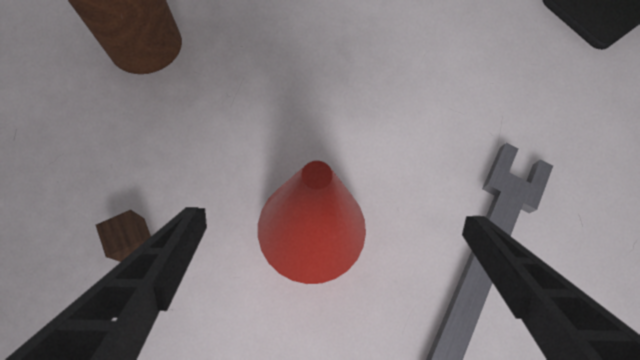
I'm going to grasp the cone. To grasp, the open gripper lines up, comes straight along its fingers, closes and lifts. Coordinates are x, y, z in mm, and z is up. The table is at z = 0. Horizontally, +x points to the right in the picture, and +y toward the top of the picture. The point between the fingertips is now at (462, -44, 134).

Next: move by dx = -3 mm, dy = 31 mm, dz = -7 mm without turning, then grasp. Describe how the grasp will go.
The fingers miss it, and close on air.

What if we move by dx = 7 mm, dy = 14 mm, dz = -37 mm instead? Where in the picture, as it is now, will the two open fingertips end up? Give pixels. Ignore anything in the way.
(246, 208) and (442, 214)

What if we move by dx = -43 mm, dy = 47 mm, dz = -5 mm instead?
(108, 99) and (333, 108)

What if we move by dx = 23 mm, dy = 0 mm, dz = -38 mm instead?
(281, 240) and (480, 246)

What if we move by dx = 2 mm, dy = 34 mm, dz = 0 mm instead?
(221, 126) and (456, 135)

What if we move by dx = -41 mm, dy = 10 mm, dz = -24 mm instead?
(118, 207) and (336, 214)

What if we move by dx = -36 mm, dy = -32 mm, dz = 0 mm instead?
(72, 320) and (360, 326)

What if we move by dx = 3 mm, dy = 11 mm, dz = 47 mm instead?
(175, 117) and (548, 131)

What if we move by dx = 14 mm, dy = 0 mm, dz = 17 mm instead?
(240, 202) and (532, 211)
